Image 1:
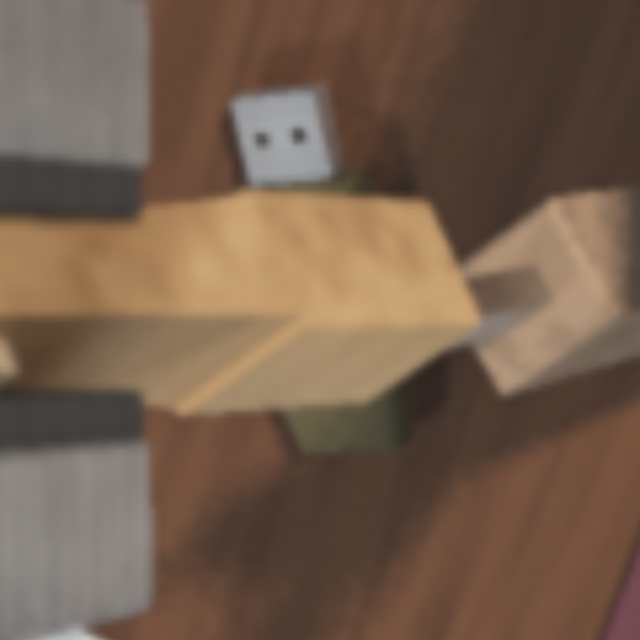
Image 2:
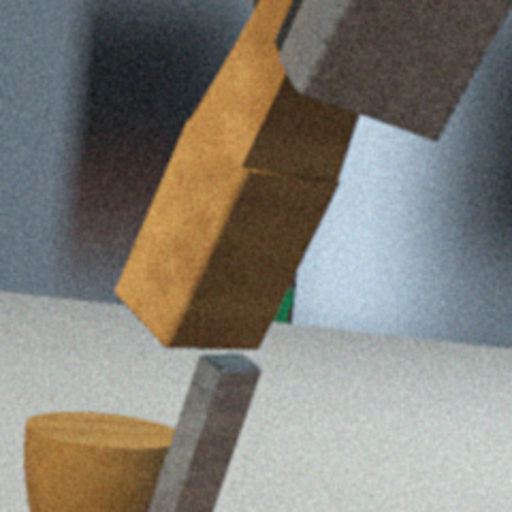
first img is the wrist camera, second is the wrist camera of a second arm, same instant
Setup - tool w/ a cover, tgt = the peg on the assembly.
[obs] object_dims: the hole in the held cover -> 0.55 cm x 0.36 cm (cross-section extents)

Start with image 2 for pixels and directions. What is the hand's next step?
Tilt the cover's back end 6.3° left and 4.5° away from the camera, pivoting on its leading end. Shift the cover 5 mm right and 4 mm away from the camera. Then guide it straight on.
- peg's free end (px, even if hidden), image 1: [352, 336]
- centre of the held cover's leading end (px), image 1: [395, 302]
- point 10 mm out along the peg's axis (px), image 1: [262, 355]
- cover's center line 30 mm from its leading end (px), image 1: [32, 304]
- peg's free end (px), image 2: [231, 359]
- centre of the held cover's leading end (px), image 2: [186, 322]
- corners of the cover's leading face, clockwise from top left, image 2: [111, 291], [205, 296], [261, 352], [164, 350]
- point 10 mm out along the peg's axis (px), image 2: [265, 258]
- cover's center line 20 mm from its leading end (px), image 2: [280, 116]
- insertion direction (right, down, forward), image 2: [-0.26, 0.91, 0.32]
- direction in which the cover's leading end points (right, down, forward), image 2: [-0.35, 0.85, 0.40]
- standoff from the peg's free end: 3 mm
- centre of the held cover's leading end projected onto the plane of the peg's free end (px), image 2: [174, 357]
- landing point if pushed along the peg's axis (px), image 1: [424, 296]
